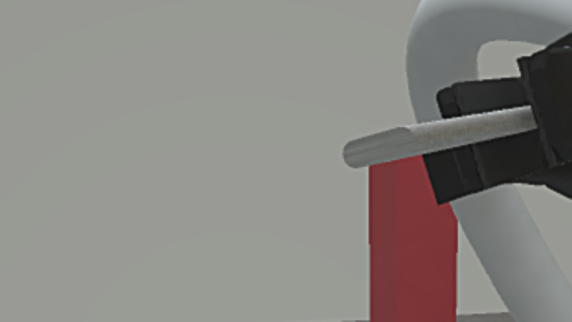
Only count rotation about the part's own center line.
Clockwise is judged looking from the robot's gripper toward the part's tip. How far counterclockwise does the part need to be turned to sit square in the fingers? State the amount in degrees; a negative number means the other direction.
-5
